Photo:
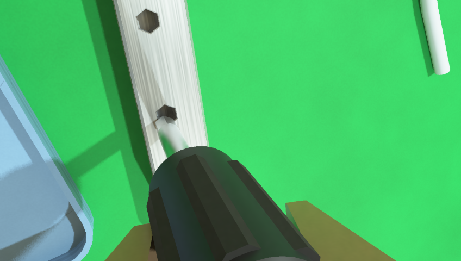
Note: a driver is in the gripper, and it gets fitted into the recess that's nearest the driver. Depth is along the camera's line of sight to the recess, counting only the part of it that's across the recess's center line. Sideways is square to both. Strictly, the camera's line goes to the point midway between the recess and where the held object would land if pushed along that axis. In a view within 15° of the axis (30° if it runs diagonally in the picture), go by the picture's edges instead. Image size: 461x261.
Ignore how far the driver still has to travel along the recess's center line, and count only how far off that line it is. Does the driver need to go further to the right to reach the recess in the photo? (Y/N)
Y

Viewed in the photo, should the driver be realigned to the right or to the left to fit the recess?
Right

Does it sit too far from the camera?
Yes.

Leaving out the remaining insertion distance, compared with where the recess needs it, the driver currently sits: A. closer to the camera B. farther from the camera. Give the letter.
B
